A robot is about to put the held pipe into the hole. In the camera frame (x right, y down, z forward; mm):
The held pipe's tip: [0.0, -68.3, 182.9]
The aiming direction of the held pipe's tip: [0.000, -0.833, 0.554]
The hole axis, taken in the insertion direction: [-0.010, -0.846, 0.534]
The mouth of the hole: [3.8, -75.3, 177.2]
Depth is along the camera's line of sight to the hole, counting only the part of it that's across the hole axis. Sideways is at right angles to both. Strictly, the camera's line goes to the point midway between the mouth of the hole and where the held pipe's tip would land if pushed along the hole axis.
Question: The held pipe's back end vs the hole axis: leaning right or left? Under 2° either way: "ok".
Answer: ok
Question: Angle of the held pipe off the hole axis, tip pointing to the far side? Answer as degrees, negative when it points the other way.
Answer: 1
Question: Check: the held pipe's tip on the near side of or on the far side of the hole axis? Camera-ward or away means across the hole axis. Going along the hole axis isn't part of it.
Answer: Far side
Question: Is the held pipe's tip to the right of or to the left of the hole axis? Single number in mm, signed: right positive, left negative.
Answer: -4
